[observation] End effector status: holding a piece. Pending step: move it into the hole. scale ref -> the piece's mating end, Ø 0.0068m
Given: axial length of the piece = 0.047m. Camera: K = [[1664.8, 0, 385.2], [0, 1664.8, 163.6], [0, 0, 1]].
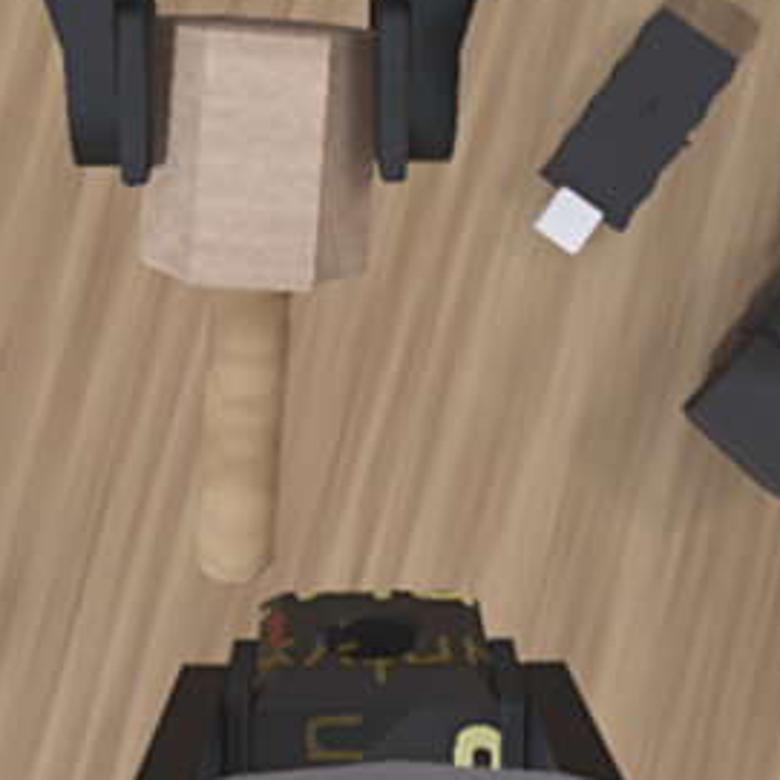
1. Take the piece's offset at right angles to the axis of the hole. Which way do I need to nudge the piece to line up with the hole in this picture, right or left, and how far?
Right, 11.6 mm
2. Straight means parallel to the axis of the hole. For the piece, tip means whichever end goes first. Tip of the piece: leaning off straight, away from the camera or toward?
Toward
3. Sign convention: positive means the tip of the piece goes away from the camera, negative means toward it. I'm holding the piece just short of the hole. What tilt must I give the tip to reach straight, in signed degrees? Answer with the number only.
3
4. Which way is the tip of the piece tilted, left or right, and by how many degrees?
Left, 4 degrees
